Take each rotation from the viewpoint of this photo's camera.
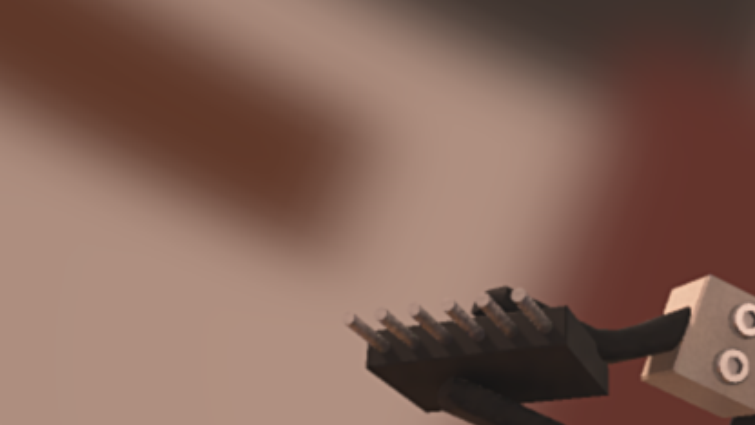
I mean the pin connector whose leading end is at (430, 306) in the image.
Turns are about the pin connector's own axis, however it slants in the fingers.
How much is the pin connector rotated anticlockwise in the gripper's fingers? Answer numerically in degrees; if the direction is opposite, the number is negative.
+21
